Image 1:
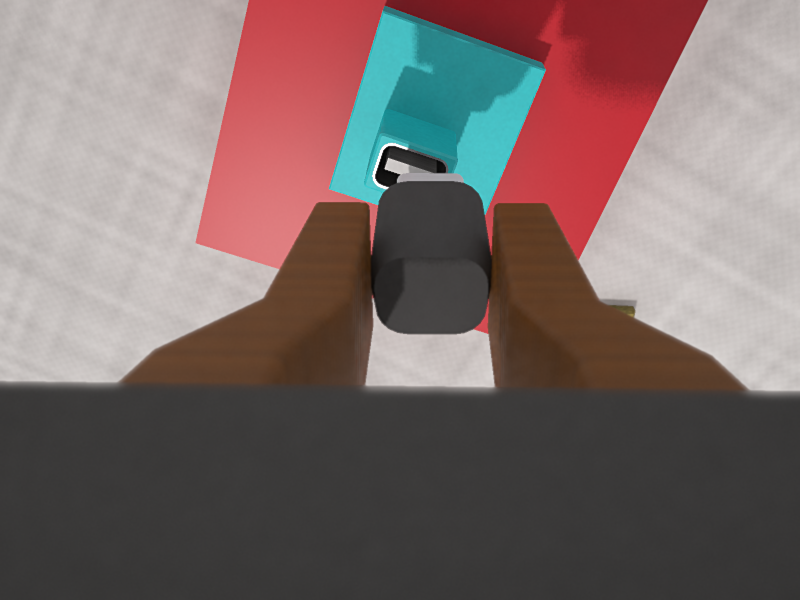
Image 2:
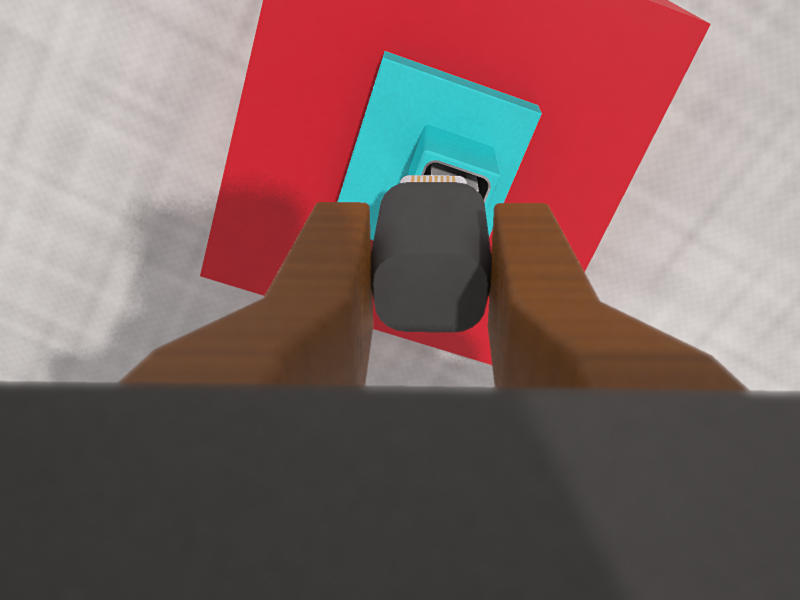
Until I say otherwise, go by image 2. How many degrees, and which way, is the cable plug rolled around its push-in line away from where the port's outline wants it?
19° counterclockwise.
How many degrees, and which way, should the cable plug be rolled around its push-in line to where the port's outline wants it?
19° clockwise.
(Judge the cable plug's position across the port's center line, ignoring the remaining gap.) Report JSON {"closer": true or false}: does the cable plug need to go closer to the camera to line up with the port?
{"closer": false}
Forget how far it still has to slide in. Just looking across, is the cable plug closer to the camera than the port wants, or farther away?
closer
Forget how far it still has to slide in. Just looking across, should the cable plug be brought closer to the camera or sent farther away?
farther away
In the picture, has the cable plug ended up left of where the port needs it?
Yes
